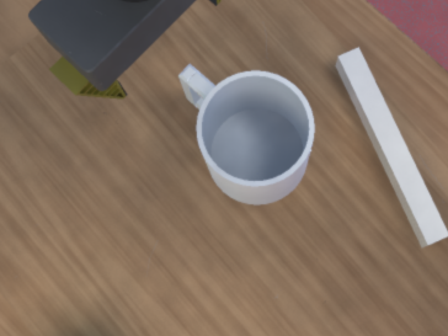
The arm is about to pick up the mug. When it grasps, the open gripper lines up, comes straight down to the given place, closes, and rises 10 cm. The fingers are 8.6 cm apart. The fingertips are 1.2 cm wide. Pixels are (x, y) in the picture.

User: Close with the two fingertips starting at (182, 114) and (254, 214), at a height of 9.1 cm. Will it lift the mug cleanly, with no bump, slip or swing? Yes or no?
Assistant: No
